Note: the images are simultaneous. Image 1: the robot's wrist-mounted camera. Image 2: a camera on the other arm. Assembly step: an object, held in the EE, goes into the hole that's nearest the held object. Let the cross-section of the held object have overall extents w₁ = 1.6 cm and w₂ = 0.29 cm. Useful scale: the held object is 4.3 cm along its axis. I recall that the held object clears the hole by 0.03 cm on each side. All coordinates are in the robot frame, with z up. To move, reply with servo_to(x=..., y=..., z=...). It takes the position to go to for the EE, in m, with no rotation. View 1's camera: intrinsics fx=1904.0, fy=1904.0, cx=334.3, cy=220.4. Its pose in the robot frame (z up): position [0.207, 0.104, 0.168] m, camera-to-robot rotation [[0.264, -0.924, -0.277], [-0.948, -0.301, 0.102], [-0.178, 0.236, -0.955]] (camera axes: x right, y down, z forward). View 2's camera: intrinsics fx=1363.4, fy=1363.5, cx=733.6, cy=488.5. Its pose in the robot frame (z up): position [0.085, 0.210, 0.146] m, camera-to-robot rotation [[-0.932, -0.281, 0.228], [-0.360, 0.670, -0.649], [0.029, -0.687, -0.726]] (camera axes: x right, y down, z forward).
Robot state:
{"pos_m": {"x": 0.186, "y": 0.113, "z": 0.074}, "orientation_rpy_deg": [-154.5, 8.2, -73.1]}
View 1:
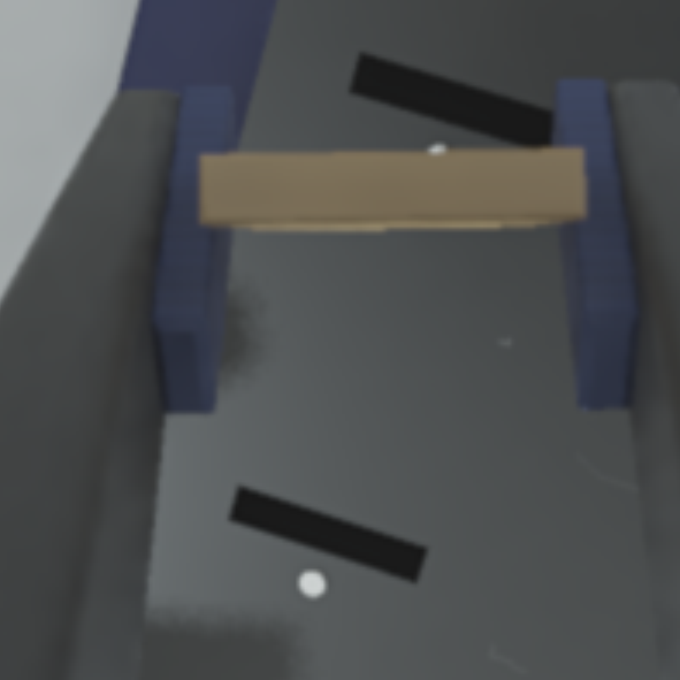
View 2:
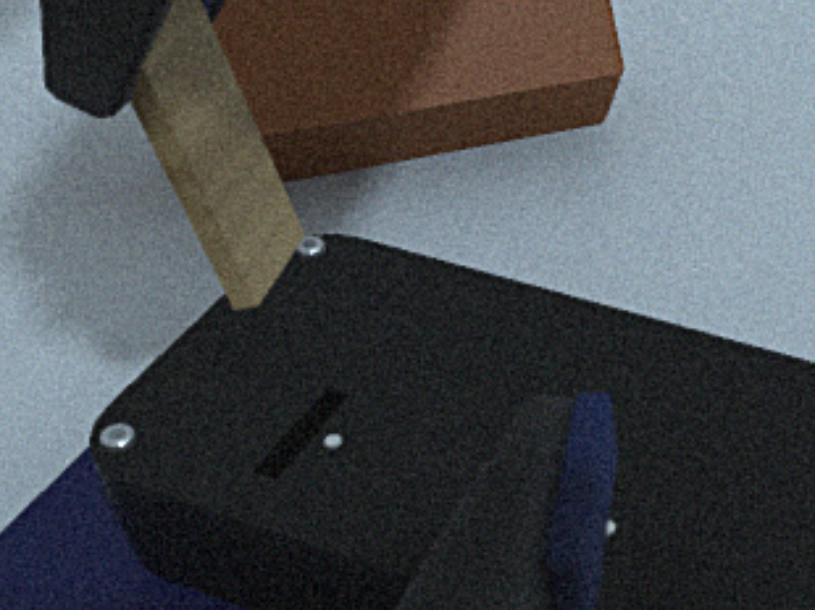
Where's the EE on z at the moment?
0.074

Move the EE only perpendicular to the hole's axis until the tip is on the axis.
servo_to(x=0.188, y=0.113, z=0.074)
